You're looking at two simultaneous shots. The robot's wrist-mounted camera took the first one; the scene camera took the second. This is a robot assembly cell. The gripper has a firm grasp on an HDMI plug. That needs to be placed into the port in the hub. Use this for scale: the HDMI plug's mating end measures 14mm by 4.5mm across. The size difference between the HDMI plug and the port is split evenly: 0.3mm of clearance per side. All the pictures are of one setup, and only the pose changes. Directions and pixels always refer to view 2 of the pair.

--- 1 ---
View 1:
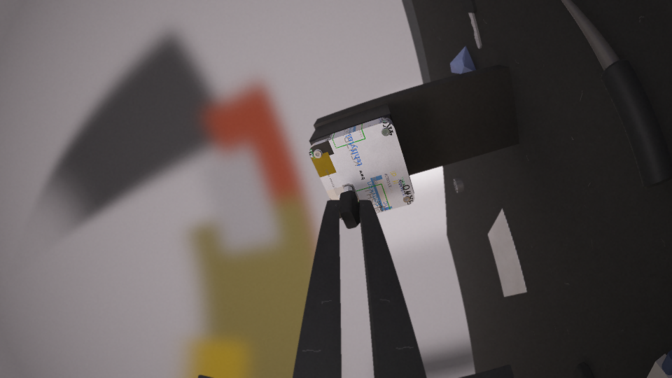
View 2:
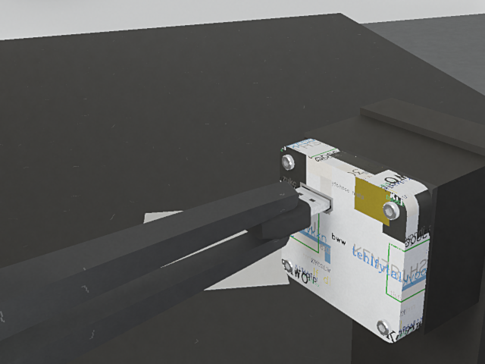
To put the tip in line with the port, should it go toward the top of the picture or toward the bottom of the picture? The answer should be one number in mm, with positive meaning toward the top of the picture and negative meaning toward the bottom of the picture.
0.0
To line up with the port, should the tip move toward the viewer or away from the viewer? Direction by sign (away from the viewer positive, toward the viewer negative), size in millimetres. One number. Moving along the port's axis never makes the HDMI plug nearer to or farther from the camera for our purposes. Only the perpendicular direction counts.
0.0
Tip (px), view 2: (315, 199)
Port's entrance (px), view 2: (316, 199)
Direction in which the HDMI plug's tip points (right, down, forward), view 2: [0.81, -0.28, 0.52]

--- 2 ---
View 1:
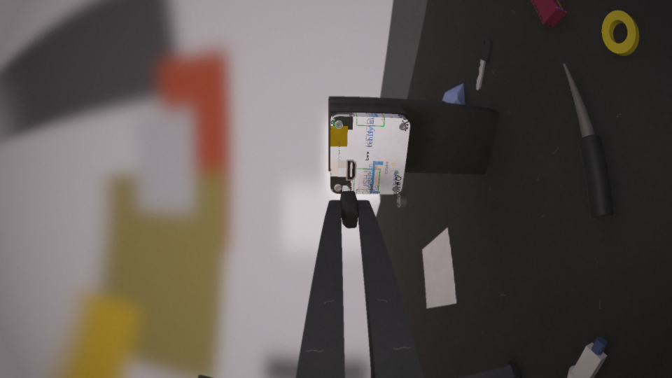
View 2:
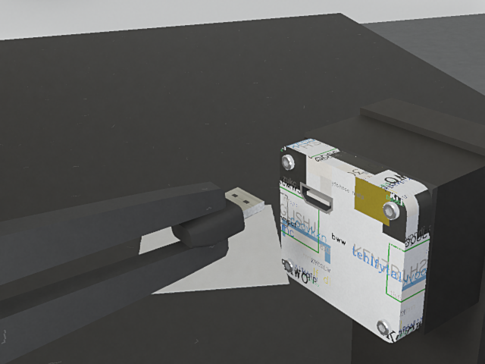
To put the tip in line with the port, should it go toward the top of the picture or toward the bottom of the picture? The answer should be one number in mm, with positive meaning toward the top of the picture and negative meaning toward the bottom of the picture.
-7.4
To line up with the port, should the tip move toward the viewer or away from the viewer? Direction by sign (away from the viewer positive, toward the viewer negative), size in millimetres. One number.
-3.3
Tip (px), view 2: (251, 199)
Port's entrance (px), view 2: (316, 199)
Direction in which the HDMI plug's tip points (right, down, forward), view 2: [0.80, -0.36, 0.48]

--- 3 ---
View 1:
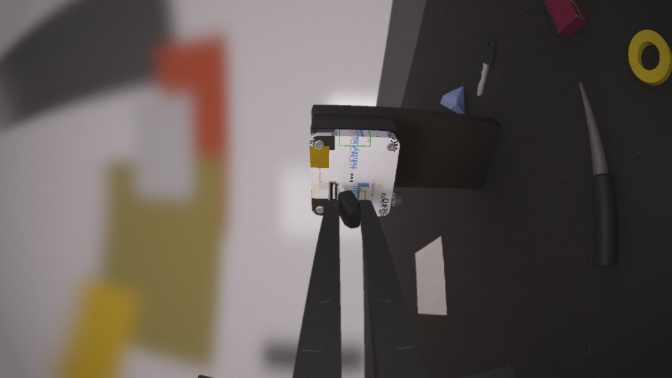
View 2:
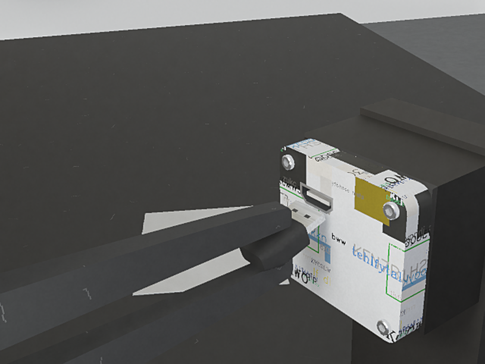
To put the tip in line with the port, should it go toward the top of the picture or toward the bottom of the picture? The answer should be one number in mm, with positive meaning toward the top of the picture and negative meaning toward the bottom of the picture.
+3.3
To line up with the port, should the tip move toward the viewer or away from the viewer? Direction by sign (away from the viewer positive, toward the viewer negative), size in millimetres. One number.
-2.6
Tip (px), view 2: (311, 211)
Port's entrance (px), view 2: (316, 199)
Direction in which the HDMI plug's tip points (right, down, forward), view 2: [0.75, -0.54, 0.39]

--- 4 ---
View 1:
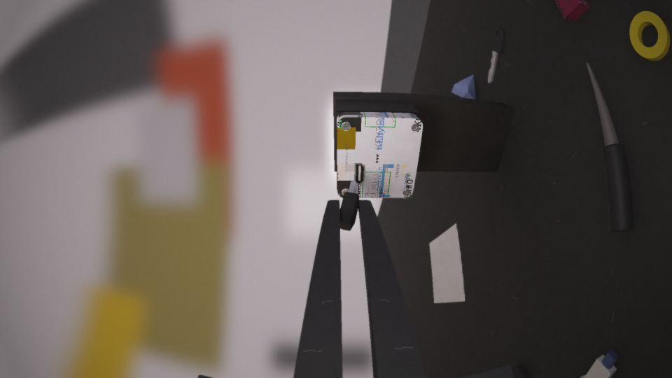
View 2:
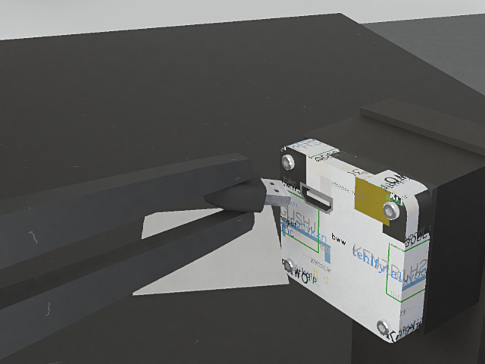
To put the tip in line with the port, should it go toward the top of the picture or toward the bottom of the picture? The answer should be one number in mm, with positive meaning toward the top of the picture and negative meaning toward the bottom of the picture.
-5.1
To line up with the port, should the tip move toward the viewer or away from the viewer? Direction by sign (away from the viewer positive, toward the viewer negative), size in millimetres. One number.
-0.8
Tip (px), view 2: (285, 194)
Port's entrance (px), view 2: (316, 199)
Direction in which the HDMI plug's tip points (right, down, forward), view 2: [0.96, 0.10, 0.26]

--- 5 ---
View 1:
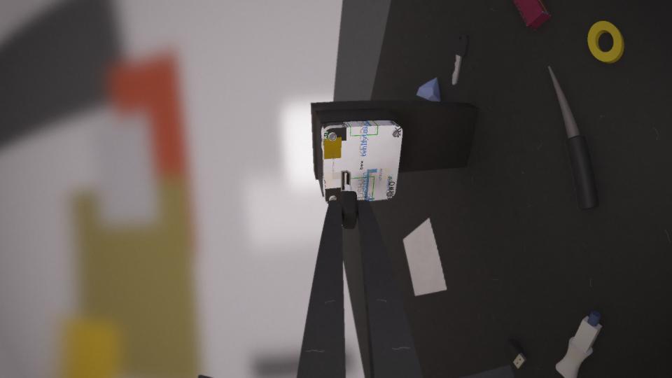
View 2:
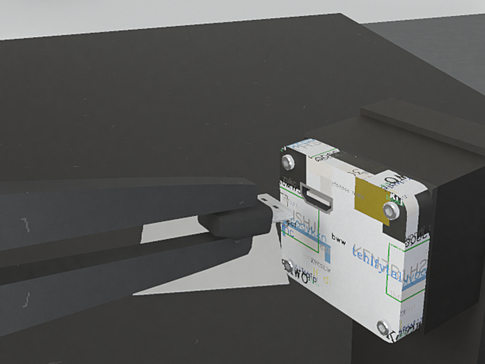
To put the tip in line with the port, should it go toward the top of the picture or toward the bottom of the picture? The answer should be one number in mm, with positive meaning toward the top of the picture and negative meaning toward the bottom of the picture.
-1.7
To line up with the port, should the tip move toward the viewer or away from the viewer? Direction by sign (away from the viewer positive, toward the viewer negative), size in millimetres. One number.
+0.8
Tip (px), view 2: (279, 207)
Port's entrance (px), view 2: (316, 199)
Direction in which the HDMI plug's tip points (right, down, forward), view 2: [0.81, -0.11, 0.57]
